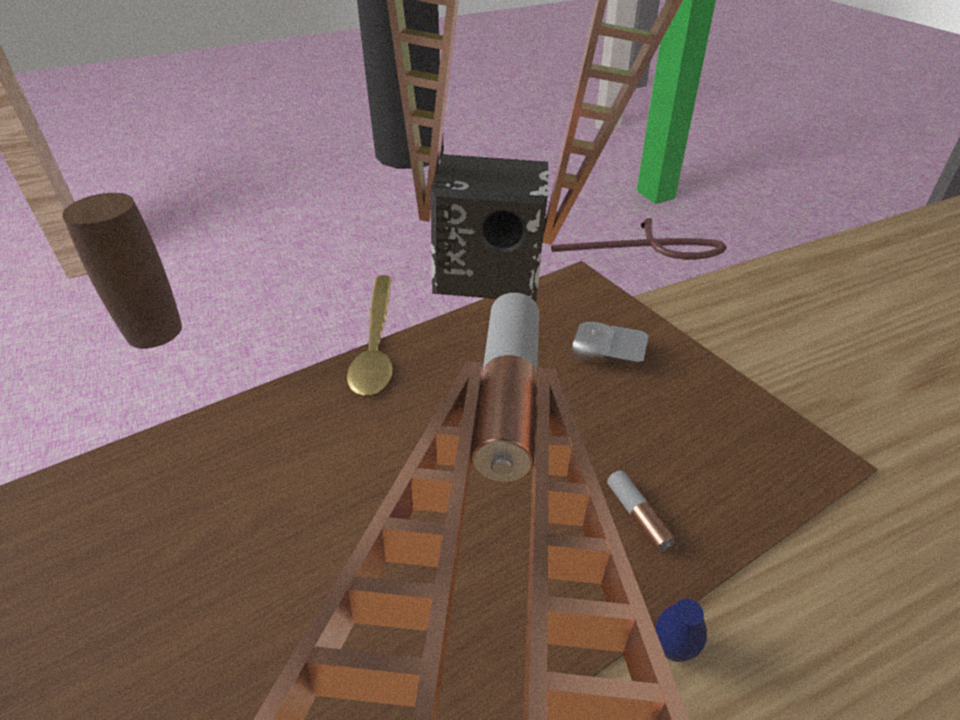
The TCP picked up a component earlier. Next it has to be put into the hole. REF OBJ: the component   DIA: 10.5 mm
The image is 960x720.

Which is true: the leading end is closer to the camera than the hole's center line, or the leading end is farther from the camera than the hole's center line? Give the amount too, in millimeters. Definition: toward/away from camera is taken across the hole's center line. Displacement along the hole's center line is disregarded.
4 mm closer
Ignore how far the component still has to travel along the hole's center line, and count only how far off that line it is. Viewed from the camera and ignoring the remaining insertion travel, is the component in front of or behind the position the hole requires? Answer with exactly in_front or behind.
in_front
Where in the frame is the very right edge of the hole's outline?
(523, 233)
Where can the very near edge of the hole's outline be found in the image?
(504, 212)
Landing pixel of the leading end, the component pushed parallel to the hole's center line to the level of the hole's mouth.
(523, 220)
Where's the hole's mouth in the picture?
(502, 231)
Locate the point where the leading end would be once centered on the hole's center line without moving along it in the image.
(490, 323)
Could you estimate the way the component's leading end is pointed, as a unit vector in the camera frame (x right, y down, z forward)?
[0.09, -0.62, 0.78]
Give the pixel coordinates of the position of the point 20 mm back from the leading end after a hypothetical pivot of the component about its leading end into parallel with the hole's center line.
(510, 370)
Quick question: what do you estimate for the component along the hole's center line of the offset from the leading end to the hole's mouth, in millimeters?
44
